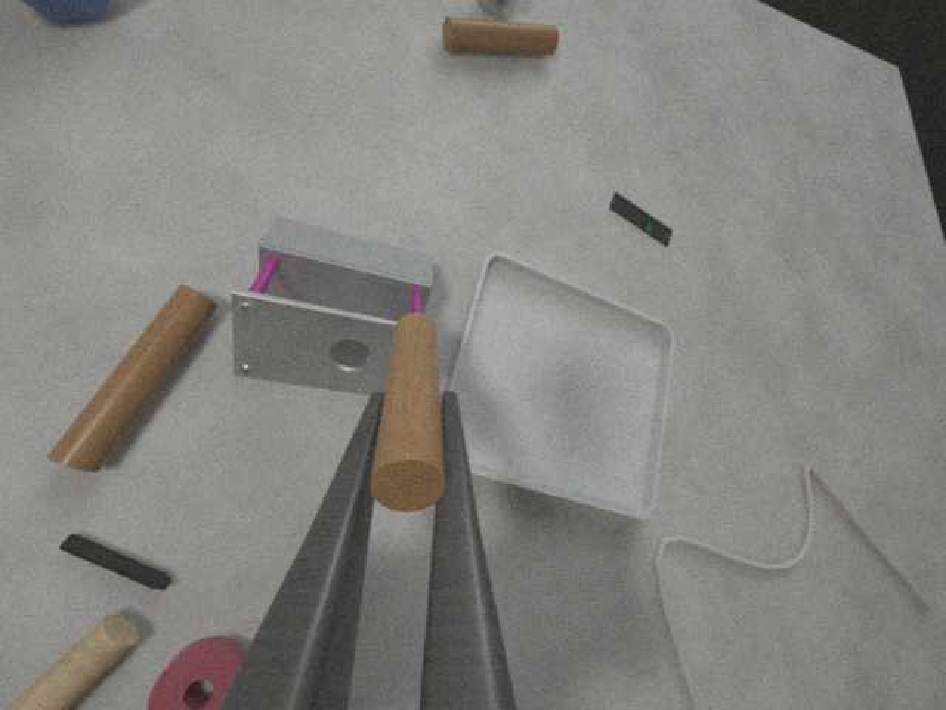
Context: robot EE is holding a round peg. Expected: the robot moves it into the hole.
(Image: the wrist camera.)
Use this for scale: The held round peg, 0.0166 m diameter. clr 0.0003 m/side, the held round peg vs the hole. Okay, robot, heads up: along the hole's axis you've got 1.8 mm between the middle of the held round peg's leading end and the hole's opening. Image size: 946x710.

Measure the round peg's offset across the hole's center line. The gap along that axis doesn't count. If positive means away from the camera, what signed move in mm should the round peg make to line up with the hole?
+17.3 mm

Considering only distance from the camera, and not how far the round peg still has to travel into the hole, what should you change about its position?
Move it farther from the camera

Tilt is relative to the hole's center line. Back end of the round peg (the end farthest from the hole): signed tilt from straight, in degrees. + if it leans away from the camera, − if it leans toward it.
-11°

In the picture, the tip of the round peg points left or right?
right

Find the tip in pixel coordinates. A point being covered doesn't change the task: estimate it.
[416, 331]

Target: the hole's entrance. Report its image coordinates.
[350, 356]

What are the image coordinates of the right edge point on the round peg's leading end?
[437, 334]

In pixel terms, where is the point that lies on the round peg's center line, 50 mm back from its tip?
[412, 409]

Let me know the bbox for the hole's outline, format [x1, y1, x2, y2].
[328, 339, 372, 371]

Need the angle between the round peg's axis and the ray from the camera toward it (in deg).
26°

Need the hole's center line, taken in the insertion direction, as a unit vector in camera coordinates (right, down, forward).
[-0.10, -0.65, 0.75]

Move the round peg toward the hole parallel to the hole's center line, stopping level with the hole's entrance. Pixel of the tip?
[416, 329]
